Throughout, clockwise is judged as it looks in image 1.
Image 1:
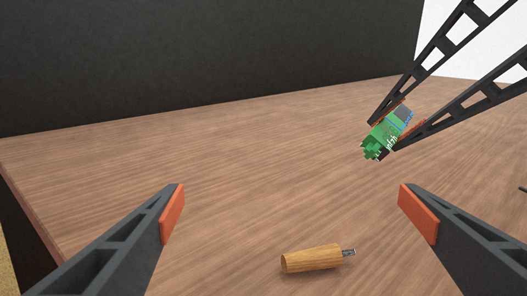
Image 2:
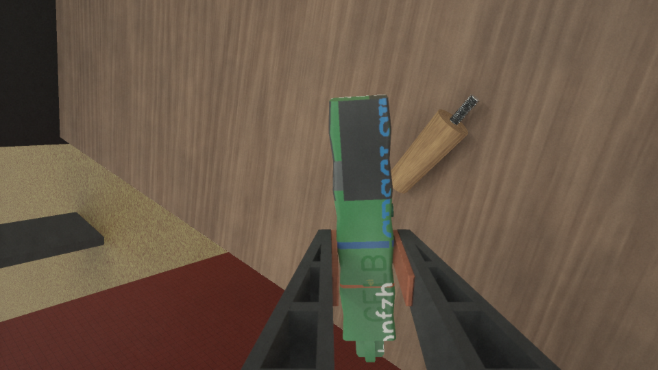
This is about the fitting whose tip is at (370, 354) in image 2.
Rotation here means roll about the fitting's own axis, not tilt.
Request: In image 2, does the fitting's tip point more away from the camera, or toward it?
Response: away

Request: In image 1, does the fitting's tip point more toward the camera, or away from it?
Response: toward
